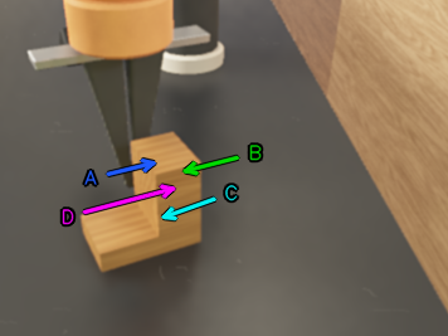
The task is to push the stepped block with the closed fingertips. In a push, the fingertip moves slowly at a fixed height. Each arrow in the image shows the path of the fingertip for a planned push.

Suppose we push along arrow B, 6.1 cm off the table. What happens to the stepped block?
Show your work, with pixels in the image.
The push goes from (237, 157) to (185, 170).
In the image, it goes mostly left.
The center of mass is at (155, 202). Projected to the push's height, it's at (153, 164).
The push's line passes below the center of mass.
Pushing left, below the center of mass, turns it clockwise.
Answer: It slides, and turns clockwise by about 15° (seen from above).
